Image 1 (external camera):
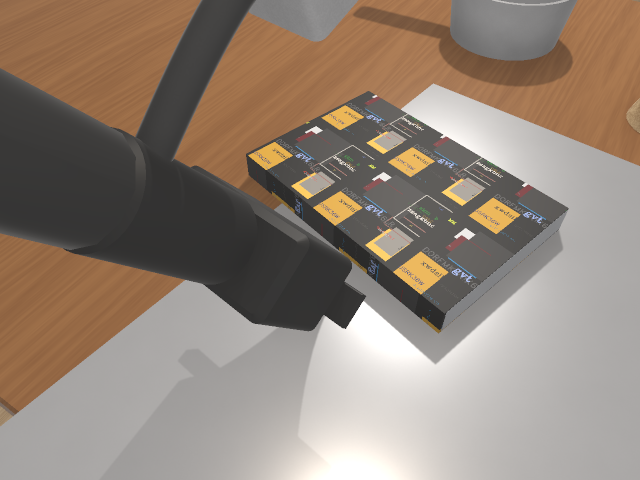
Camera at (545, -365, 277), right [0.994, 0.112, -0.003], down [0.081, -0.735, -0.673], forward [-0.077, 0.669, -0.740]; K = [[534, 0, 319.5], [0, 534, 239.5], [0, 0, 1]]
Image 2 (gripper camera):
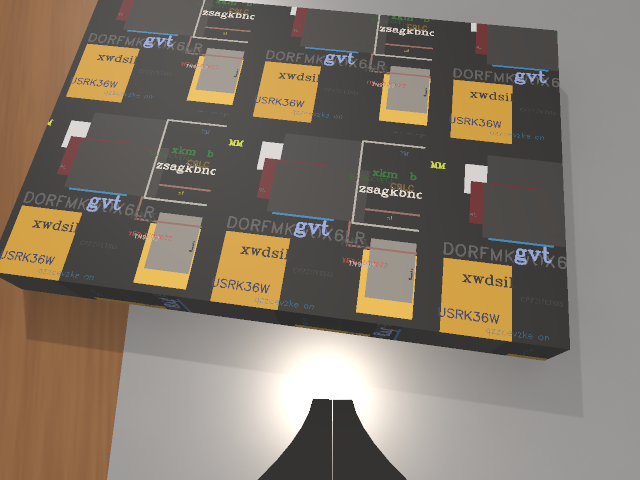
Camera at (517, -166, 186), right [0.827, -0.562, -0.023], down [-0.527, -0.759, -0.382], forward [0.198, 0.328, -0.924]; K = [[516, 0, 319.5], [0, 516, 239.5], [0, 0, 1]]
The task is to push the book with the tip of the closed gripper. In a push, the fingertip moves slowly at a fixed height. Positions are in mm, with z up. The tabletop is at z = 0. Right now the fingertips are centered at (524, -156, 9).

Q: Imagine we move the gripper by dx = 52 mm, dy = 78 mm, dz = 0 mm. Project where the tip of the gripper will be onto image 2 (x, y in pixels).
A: (327, 163)

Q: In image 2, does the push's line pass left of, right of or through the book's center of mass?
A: Right of it

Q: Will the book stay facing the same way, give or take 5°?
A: No
